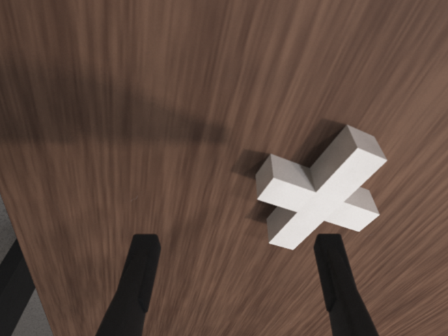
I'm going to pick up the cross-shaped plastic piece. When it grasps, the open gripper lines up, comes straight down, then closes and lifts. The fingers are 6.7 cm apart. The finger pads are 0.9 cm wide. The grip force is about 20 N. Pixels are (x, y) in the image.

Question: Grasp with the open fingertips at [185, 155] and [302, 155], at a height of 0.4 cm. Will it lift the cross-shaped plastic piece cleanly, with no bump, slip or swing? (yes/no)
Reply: no
